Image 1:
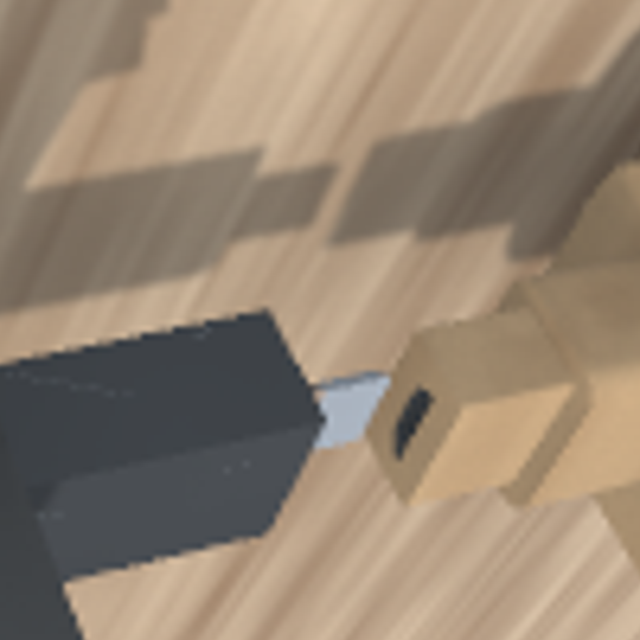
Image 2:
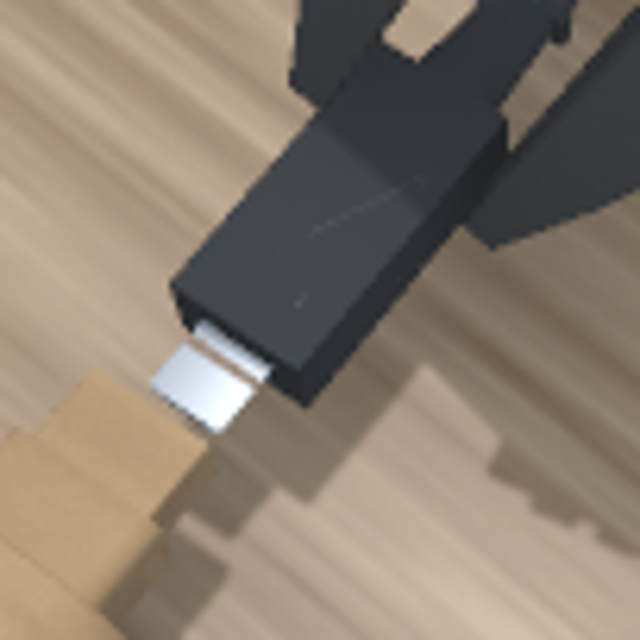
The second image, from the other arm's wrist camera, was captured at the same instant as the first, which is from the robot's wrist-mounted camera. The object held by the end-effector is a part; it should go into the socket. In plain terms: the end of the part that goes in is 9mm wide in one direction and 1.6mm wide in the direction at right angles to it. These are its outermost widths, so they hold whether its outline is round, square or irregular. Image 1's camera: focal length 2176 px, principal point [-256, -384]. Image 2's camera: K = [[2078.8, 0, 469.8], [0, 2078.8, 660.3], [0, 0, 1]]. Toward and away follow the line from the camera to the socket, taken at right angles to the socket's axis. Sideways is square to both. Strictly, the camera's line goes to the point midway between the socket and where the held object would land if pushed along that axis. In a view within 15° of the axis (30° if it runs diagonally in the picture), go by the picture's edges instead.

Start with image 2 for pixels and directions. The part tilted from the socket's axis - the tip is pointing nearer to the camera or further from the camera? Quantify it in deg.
0 deg
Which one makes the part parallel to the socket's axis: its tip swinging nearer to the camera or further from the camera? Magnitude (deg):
0 deg
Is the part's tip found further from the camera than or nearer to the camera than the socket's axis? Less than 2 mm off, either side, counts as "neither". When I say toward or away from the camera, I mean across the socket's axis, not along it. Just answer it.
neither
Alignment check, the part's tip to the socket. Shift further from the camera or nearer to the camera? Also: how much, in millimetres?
nearer, 1.3 mm
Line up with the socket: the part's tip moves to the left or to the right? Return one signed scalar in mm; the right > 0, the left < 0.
-1.5
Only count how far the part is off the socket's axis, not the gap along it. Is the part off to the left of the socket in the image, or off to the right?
It's off to the right.
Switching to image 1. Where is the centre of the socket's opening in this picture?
[409, 419]
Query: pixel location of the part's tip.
[370, 400]
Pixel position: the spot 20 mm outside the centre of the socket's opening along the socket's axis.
[171, 473]
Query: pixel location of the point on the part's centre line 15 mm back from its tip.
[191, 439]
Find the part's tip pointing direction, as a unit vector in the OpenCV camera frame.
[0.96, -0.10, 0.27]
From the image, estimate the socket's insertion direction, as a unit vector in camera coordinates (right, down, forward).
[0.96, -0.10, 0.27]
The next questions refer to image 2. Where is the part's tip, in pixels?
[184, 411]
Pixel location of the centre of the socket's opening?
[157, 420]
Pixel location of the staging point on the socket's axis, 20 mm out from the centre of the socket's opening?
[283, 271]
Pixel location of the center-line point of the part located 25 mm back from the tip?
[338, 228]
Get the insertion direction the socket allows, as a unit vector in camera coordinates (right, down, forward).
[-0.59, 0.77, -0.24]
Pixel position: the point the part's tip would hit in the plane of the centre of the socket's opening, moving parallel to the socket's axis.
[166, 432]
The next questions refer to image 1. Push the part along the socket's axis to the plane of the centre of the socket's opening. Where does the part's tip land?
[402, 393]
